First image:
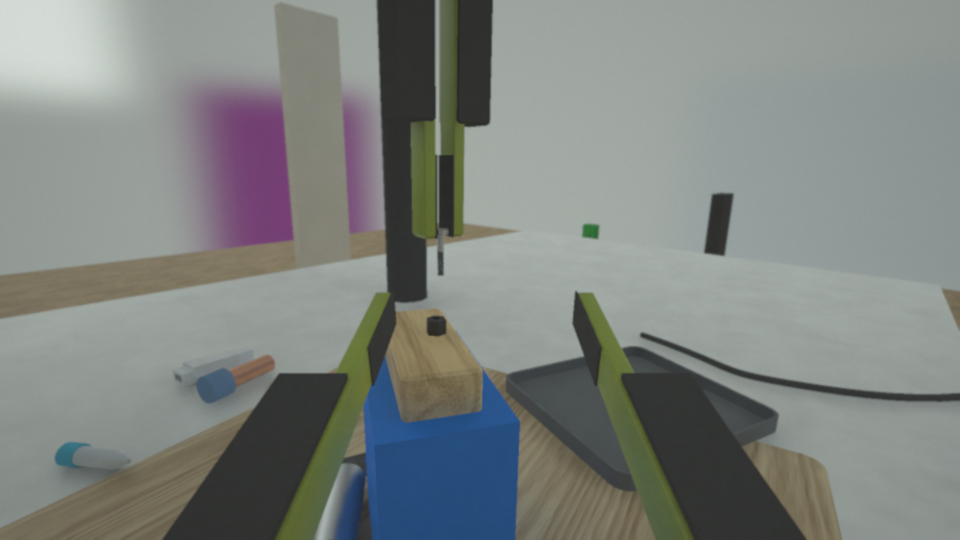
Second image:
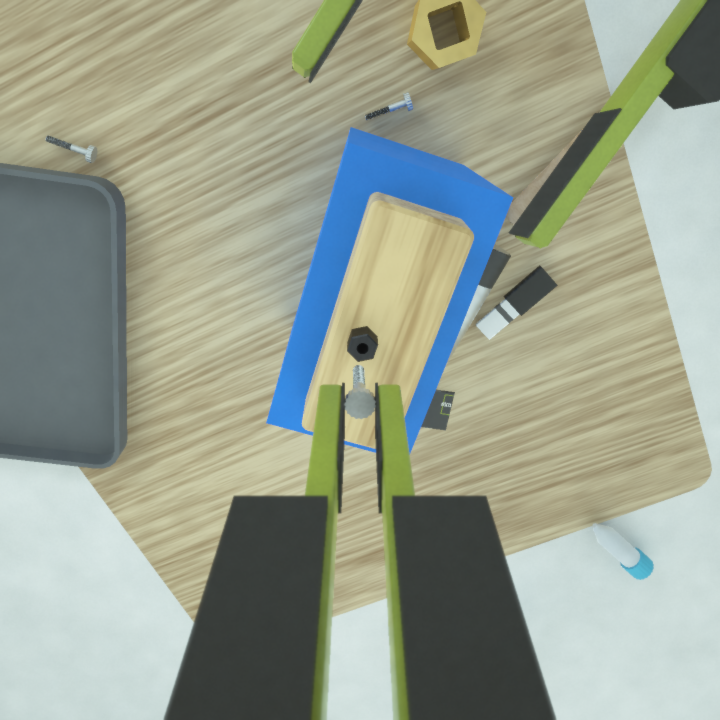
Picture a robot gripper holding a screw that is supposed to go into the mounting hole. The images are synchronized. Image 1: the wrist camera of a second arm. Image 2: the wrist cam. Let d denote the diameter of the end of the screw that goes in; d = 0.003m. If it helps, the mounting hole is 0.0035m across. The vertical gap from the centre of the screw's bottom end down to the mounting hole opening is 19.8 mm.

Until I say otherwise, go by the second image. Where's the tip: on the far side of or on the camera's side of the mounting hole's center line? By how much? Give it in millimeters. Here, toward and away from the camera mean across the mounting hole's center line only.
camera's side, 2.1 mm

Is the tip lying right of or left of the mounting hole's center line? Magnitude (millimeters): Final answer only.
left, 1.2 mm

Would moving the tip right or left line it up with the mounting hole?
right
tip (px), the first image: (440, 275)
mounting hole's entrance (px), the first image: (436, 318)
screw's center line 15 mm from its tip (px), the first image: (440, 240)
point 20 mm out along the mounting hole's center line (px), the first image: (435, 274)
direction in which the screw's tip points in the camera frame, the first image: [-0.01, 0.97, 0.25]
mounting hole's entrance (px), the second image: (362, 348)
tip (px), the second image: (358, 369)
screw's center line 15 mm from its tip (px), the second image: (359, 395)
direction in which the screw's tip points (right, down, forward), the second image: [-0.02, -0.39, 0.92]
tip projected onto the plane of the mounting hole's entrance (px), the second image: (358, 341)
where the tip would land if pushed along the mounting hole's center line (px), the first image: (441, 319)
